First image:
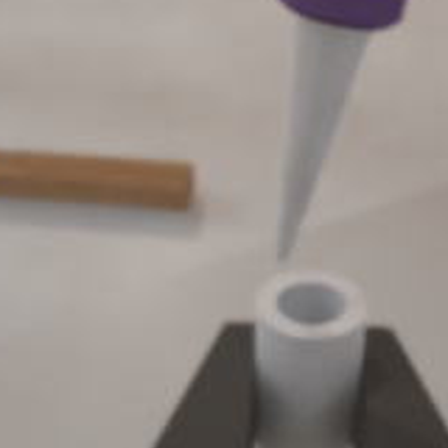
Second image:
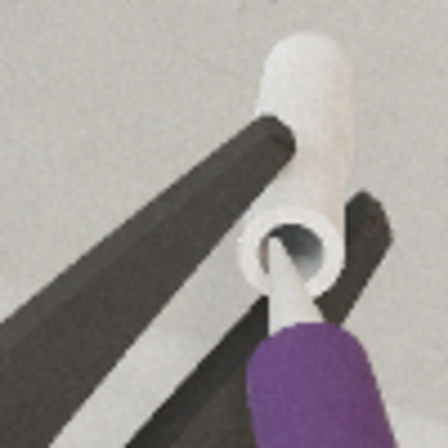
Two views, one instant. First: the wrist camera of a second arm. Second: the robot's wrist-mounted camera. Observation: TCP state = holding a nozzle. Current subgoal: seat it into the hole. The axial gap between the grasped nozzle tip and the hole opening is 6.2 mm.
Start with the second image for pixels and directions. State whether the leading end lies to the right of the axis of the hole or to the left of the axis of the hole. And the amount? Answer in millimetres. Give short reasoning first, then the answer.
Leading end at (274, 243), hole at (291, 254)
Gap along the axis ≈ 6.2 mm
Pushed straight in, it lands at (276, 227)
Its miss has a component of 17.5 px to the left
Scale that way ≈ 6.79 px/mm
Offset = 17.5 / 6.79 = 2.6 mm
Final answer: left, 2.6 mm
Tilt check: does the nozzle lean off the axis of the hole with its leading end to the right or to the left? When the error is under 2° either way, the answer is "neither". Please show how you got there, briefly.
Leading end at (274, 243)
50 mm back along its center line: (324, 438)
If it were straight, that would be at (254, 412)
The difference has a component of 72.5 px to the right
At about 8.89 px/mm, that's 72.5 / 8.89 = 8.2 mm
Its back end leans asin(8.2 / 50) = 9° that way, so its leading end points to the left
Final answer: left
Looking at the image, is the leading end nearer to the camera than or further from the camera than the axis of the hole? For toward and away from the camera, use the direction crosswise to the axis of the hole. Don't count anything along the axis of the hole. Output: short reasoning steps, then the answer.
The second image: leading end at (274, 243), hole at (291, 254)
The first image: leading end at (281, 258), hole at (311, 302)
Let g be the gap along the axis, d the offset away from the second image's camera, and s the offset to the right in the second image
s ≈ -2.6 mm
In the second image it looks -1.3 mm out along the axis: 0.39 g + 0.92 d + 0.01 s = -1.3
In the first image it looks 5.9 mm out along the axis: 0.8 g - 0.48 d + 0.36 s = 5.9
Solving: g = 6.1 mm, d = -4.0 mm
Final answer: nearer
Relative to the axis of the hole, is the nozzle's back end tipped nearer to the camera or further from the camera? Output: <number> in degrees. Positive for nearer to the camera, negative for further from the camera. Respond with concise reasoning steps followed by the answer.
Leading end at (274, 243)
50 mm back along its center line: (324, 438)
If it were straight, that would be at (254, 412)
The difference has a component of 22.2 px further from the camera
At about 7.71 px/mm, that's 22.2 / 7.71 = 2.9 mm
Its back end leans asin(2.9 / 50) = 3° that way, so its leading end points nearer to the camera
Final answer: -3
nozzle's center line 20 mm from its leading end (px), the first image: (310, 127)
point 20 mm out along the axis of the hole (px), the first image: (317, 178)
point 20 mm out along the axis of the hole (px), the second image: (286, 310)
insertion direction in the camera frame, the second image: [0.04, -0.59, 0.81]
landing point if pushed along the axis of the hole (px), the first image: (280, 294)
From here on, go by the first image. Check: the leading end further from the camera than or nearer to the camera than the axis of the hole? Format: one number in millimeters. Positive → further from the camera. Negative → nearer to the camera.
1.7
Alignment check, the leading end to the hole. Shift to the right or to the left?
right
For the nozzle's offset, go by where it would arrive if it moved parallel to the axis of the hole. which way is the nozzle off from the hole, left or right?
left
